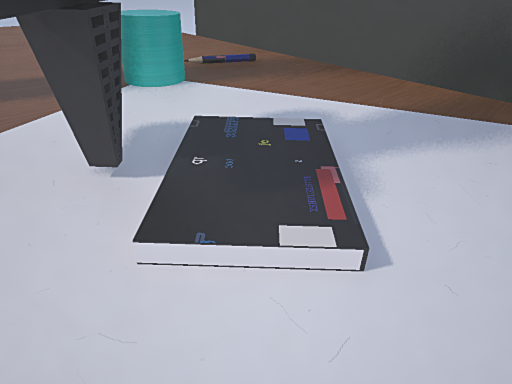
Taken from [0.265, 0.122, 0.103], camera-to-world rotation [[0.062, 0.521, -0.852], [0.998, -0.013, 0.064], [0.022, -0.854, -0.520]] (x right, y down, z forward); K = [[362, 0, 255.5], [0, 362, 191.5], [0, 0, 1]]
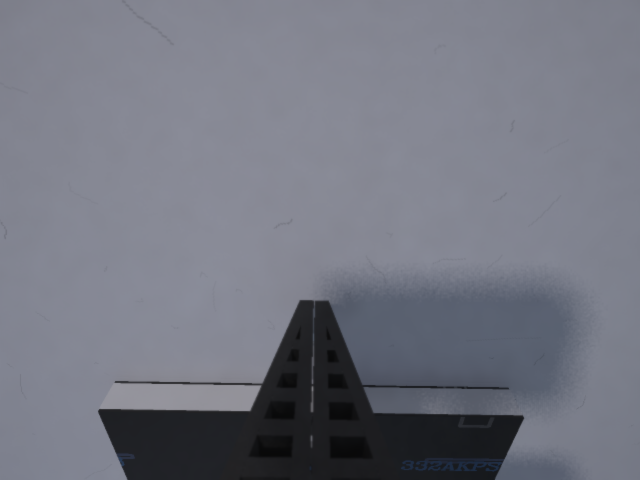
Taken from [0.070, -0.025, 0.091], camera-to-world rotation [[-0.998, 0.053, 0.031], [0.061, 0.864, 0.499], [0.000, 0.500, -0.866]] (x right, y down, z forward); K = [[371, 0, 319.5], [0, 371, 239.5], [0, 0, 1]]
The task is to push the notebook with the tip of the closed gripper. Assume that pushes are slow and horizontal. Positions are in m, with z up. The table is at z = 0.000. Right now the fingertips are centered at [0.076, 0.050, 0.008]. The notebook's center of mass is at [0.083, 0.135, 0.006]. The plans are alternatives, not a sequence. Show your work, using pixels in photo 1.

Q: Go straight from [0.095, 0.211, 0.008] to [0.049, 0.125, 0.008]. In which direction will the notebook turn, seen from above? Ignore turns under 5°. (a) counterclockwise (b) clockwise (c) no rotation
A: Center of mass: [255, 171]
Path: [395, 177] to [236, 143]
Looking along the push, its line passes 0.026 m right of the center of mass.
Pushing on the right turns it counterclockwise.
Answer: a

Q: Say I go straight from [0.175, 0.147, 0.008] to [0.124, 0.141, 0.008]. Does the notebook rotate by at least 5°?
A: Center of mass: [255, 171]
Path: [306, 289] to [273, 208]
Looking along the push, its line passes 0.001 m right of the center of mass.
That leaves almost no lever to turn it.
Answer: No.

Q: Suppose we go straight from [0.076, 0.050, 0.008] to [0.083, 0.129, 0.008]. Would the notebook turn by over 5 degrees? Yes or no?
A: Center of mass: [255, 171]
Path: [106, 163] to [244, 167]
The line of the push goes through the center of mass.
That leaves almost no lever to turn it.
Answer: No
